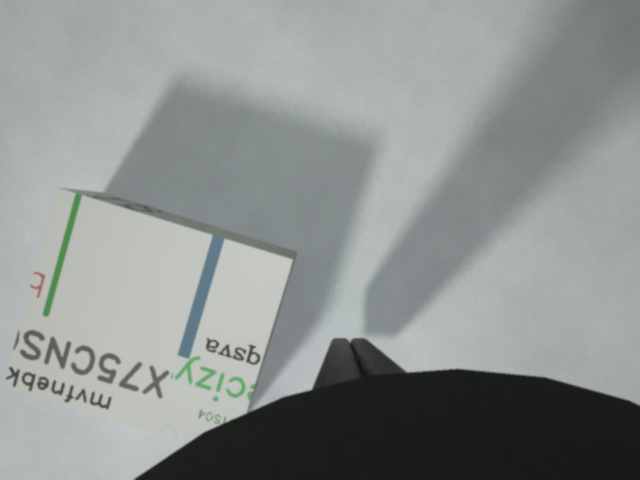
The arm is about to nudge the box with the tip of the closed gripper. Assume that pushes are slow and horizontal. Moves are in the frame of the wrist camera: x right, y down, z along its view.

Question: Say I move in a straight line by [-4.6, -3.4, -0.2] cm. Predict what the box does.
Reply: It slides, and turns counterclockwise by about 30° (seen from above).
